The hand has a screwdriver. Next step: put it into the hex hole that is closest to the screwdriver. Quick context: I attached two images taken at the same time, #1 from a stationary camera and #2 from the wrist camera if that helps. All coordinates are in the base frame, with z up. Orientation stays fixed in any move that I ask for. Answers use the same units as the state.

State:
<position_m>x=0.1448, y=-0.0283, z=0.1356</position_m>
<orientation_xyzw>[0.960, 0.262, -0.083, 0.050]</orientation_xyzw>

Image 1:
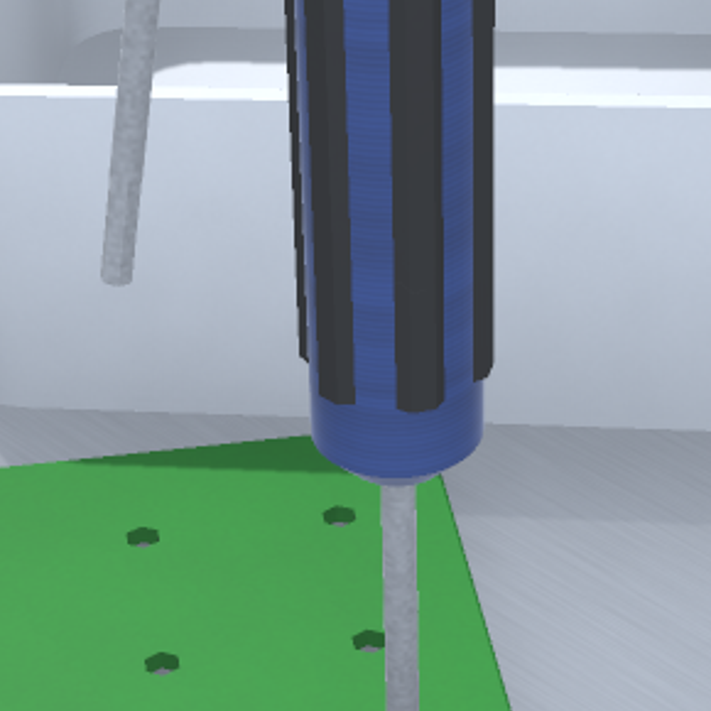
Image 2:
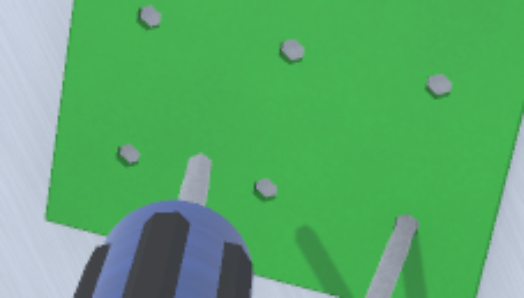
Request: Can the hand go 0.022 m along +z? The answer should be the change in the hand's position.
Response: x=0.0000, y=0.0000, z=0.0220
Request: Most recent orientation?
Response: [0.960, 0.262, -0.083, 0.050]
